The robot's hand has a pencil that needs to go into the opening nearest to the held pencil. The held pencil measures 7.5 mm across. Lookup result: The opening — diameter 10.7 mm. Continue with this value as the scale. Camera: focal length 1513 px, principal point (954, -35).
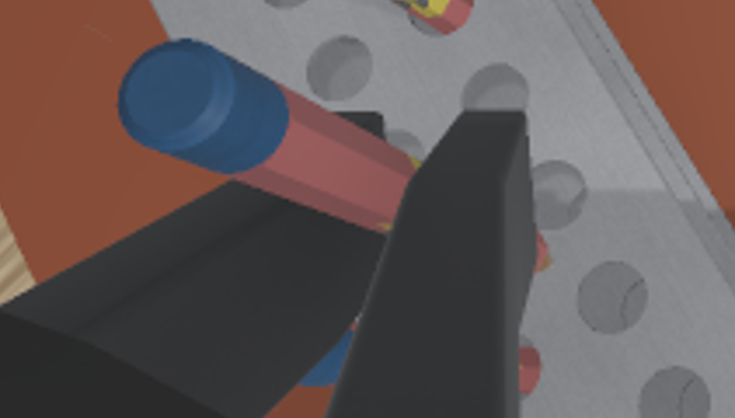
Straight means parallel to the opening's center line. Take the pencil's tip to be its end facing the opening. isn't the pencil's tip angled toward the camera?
no
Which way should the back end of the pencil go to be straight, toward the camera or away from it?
Away from the camera, by 6°.
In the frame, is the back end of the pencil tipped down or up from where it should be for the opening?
up
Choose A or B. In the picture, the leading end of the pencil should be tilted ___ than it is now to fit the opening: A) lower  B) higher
B
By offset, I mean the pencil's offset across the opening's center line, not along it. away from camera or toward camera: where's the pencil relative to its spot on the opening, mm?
away from camera, 2.6 mm
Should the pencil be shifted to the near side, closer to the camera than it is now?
Yes
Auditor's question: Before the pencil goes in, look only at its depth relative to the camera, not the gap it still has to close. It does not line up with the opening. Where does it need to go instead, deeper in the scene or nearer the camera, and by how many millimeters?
Nearer the camera, 2.6 mm
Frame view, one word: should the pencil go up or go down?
down
